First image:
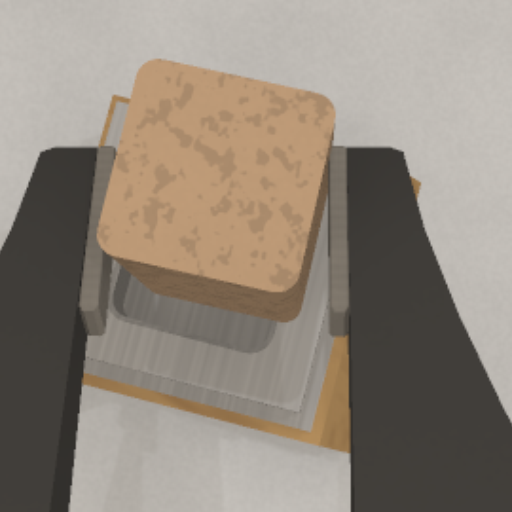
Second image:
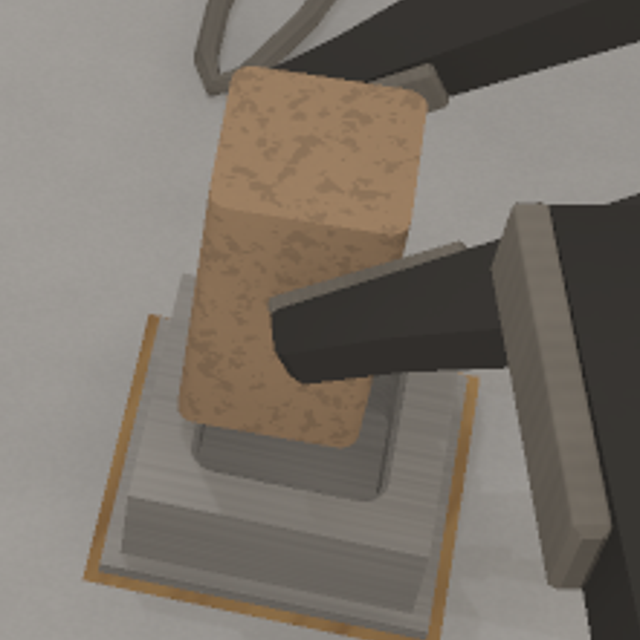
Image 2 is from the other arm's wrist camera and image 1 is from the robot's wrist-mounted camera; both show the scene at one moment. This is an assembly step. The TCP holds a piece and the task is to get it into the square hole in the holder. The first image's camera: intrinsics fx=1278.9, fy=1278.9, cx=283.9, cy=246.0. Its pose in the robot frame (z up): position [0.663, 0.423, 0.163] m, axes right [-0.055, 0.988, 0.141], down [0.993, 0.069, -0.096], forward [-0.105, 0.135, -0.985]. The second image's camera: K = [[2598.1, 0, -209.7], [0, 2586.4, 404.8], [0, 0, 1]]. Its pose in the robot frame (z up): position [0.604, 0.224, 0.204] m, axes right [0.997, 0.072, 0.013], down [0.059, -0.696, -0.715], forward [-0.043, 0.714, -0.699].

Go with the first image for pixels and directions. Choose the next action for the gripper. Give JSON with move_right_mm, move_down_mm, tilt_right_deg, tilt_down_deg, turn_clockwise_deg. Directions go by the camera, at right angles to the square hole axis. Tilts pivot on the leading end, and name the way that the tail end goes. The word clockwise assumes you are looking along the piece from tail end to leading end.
{"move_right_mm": -4.0, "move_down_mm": 2.6, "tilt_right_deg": 0, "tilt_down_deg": 0, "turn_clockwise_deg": 2}

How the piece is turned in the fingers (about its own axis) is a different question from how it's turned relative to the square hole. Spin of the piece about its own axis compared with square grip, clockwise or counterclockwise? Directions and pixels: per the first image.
clockwise
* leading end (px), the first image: (237, 230)
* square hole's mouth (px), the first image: (206, 253)
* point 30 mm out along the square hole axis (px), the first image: (183, 215)
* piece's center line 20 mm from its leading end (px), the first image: (227, 202)
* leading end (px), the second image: (277, 364)
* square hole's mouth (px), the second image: (300, 409)
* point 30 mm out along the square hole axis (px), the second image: (337, 235)
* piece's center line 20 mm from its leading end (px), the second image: (299, 249)
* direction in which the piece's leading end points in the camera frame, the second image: [0.03, 0.60, 0.80]
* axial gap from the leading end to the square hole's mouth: 2.9 mm
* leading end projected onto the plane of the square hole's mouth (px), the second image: (273, 380)
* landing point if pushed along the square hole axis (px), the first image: (238, 233)
